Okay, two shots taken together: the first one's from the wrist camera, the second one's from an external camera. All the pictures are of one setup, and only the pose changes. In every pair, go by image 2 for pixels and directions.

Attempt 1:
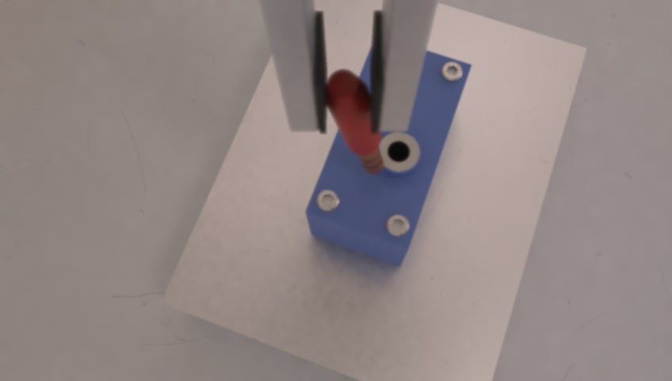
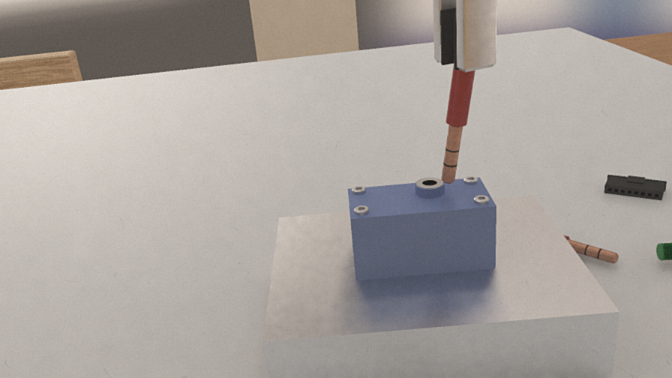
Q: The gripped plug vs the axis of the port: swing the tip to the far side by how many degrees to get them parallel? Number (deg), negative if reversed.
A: -4
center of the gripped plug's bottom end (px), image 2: (447, 181)
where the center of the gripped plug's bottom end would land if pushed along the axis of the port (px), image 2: (447, 186)
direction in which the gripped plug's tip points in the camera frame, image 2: [-0.04, 0.87, 0.49]

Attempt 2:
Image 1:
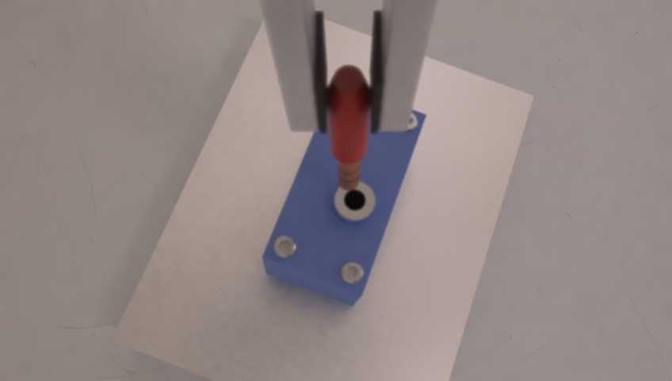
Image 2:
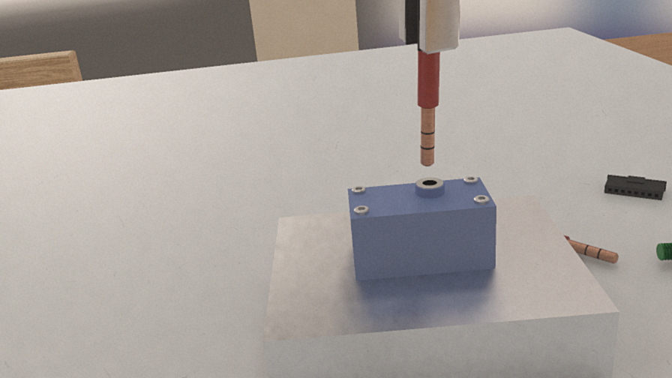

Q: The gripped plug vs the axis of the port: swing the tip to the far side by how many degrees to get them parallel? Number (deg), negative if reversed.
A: -5
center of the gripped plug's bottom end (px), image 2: (427, 164)
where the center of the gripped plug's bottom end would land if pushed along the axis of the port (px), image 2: (427, 186)
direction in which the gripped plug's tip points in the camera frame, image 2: [0.06, 0.87, 0.48]

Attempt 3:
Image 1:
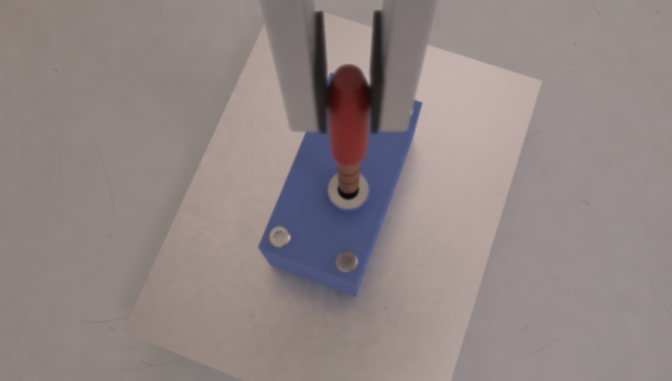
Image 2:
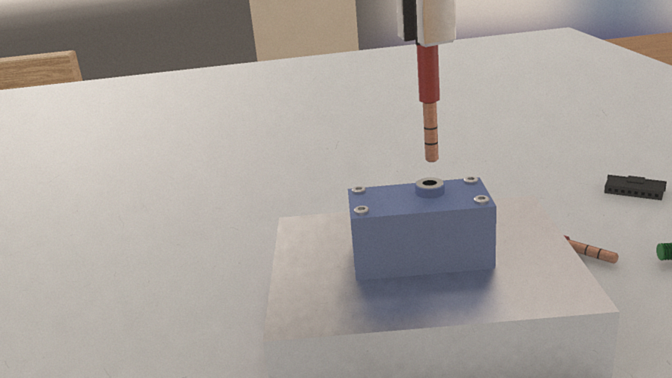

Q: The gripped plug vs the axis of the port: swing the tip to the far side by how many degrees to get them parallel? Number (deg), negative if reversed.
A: 0
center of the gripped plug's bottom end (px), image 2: (431, 160)
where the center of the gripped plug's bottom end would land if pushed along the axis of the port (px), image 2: (432, 182)
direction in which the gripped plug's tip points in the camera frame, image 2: [0.10, 0.91, 0.41]
